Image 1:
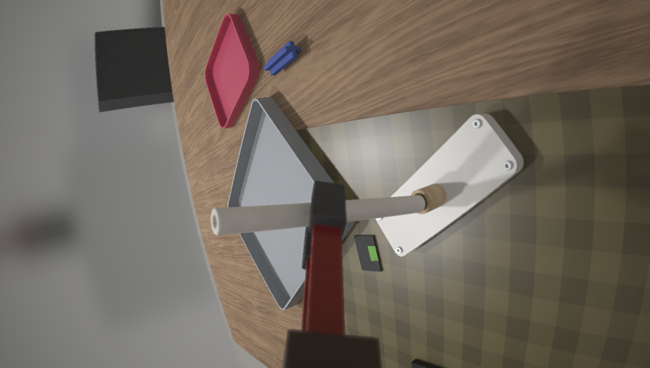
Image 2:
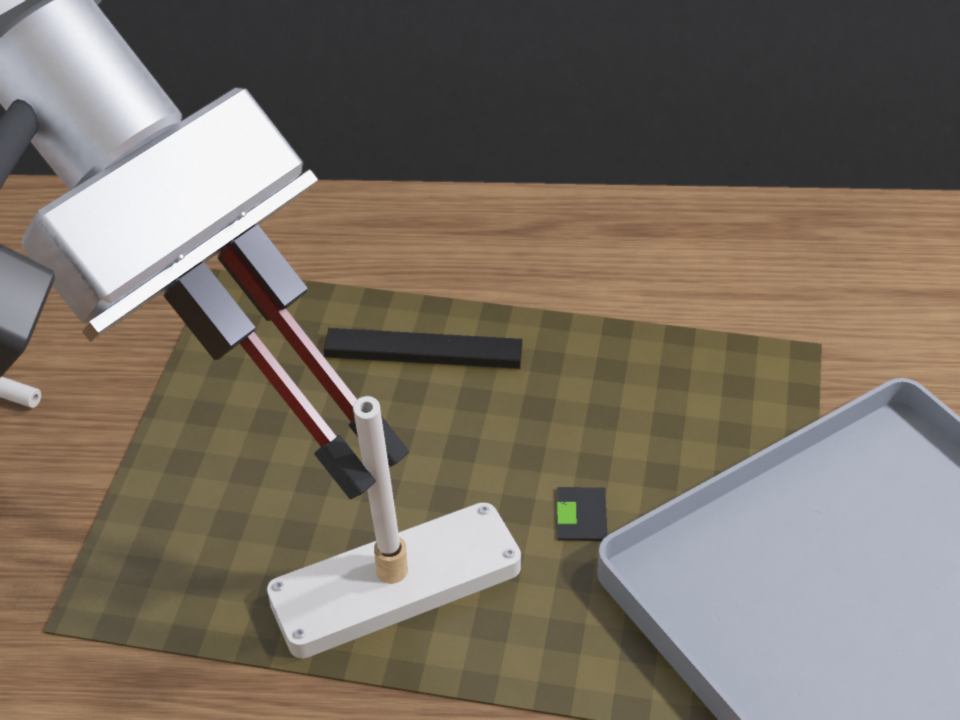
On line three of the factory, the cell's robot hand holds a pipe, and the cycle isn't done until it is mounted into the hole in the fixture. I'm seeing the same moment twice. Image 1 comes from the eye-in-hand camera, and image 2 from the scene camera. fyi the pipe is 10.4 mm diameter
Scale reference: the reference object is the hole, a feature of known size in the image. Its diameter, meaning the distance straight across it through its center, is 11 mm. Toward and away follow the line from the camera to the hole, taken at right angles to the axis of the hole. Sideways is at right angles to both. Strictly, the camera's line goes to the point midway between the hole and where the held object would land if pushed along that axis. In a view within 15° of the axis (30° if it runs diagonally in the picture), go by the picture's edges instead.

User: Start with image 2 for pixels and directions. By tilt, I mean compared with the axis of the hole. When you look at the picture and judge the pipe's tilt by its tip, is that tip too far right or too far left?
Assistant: The tip is too far right.
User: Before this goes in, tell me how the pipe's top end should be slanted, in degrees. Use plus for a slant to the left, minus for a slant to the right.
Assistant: -2°
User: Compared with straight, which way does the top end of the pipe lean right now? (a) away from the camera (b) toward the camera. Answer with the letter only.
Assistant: b
